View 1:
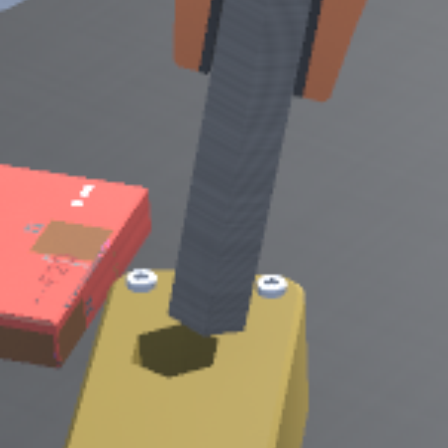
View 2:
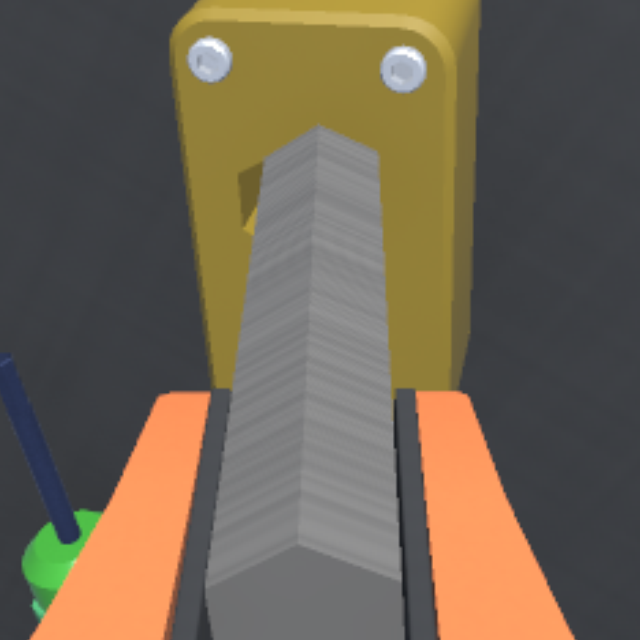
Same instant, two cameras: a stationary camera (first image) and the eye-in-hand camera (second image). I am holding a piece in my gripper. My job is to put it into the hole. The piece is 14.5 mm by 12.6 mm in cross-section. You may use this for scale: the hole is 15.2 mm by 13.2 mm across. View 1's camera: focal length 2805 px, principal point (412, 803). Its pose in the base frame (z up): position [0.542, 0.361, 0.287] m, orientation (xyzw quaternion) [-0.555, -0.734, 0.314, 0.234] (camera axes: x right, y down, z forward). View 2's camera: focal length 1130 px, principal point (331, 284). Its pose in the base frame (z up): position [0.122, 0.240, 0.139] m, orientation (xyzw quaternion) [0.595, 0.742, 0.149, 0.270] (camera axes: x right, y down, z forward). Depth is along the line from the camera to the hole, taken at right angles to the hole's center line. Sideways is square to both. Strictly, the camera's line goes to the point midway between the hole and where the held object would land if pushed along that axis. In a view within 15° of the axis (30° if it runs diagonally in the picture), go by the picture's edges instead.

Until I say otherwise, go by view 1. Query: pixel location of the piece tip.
(208, 310)
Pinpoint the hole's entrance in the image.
(175, 350)
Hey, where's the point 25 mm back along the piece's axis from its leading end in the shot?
(234, 176)
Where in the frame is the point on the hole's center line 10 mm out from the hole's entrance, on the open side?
(171, 297)
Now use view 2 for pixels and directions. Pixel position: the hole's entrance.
(293, 206)
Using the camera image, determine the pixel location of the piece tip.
(323, 184)
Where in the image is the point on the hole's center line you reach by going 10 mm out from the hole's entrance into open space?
(271, 249)
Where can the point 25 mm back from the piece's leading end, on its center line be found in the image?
(318, 306)
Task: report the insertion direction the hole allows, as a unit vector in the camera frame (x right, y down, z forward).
[0.22, -0.54, 0.81]
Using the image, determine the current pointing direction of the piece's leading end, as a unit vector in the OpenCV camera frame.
[0.01, -0.53, 0.85]
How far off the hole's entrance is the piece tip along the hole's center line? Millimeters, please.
4.1 mm
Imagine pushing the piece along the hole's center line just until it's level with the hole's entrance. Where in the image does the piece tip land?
(331, 167)
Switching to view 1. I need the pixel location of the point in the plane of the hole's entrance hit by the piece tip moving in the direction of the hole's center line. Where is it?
(209, 331)
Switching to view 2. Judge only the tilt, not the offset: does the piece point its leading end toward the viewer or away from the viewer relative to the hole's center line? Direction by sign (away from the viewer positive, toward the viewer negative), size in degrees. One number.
+7
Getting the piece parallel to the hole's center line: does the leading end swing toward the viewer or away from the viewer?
toward
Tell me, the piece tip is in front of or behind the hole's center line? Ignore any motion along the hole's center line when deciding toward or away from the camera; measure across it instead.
in front
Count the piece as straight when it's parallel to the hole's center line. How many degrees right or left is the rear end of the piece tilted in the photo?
10° right.
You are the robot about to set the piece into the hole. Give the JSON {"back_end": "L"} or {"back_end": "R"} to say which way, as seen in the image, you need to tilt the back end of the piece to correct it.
{"back_end": "L"}
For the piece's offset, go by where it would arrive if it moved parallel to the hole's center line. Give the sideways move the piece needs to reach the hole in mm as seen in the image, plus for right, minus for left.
-1.9 mm
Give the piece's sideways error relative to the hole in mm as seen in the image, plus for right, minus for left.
+1.9 mm
